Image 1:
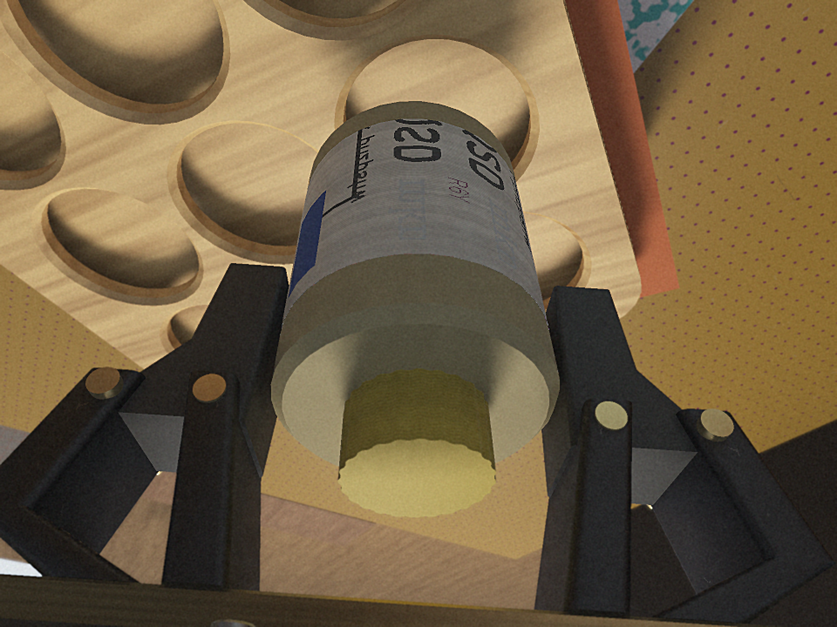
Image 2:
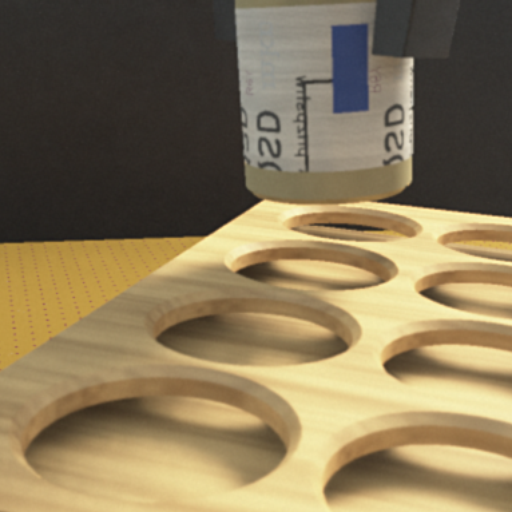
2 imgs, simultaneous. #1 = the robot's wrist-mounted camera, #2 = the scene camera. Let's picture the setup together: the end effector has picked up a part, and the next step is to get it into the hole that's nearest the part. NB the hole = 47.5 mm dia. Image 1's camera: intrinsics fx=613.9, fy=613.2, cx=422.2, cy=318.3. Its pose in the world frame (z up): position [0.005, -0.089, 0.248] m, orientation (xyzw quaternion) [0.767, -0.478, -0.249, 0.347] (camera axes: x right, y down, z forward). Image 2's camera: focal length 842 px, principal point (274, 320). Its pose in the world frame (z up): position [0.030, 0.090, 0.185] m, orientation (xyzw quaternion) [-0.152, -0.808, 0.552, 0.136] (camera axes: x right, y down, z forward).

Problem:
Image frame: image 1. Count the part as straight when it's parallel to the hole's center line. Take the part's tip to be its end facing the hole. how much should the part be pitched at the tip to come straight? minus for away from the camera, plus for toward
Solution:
+4°
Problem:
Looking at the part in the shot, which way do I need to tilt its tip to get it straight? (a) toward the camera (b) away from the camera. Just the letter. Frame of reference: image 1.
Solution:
a
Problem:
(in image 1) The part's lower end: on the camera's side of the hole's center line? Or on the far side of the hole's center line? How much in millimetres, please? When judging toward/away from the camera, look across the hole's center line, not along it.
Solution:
0.0 mm
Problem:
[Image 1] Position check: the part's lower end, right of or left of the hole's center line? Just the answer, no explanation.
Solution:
Left
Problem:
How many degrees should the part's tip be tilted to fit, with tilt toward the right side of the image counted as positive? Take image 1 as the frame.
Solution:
4°
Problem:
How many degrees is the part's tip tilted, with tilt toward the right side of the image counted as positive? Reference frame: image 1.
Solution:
-4°
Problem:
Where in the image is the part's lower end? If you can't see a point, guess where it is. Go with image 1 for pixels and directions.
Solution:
(412, 192)
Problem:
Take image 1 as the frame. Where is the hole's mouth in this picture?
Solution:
(436, 135)
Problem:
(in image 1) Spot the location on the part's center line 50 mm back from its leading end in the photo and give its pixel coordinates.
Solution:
(415, 361)
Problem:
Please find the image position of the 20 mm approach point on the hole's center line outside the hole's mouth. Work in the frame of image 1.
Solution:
(432, 185)
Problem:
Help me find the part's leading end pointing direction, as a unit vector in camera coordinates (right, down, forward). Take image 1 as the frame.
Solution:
[-0.02, -0.72, 0.69]
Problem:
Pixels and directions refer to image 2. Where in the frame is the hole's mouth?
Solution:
(311, 262)
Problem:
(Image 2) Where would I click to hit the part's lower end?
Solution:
(328, 188)
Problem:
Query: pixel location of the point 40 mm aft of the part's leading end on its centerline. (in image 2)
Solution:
(324, 38)
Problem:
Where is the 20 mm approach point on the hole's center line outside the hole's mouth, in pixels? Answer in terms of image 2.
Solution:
(316, 195)
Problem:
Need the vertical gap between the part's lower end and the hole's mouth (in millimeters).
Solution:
23.2 mm
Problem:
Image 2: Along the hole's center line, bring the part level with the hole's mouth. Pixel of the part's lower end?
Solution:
(322, 266)
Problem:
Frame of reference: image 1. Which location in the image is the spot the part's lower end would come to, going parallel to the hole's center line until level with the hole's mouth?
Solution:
(418, 133)
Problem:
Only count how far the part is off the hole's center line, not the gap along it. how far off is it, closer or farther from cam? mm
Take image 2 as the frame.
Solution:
closer, 3.1 mm
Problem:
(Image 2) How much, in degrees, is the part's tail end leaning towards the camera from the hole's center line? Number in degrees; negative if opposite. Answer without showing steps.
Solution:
1
